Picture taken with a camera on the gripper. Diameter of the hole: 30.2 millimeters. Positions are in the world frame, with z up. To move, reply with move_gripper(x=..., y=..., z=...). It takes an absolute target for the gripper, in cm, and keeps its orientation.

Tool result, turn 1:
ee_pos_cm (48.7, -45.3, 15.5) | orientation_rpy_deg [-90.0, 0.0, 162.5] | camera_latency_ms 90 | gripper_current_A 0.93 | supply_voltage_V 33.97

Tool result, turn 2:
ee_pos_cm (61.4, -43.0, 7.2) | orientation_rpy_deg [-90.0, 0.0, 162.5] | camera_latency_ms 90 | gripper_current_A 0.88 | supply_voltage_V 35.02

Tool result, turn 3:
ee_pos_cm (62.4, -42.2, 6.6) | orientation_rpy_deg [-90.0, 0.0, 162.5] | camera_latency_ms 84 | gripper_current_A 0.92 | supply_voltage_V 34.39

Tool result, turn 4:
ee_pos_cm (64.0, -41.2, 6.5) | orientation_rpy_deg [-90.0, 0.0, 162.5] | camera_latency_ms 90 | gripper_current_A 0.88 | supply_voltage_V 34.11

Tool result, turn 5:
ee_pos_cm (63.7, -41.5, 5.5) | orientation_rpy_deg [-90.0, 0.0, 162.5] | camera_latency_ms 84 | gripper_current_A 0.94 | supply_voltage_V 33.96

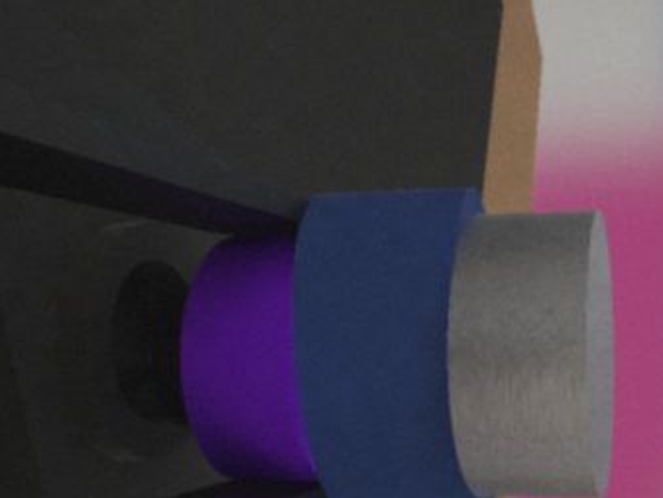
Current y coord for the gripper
-41.5

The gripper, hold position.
move_gripper(x=63.7, y=-41.5, z=5.5)
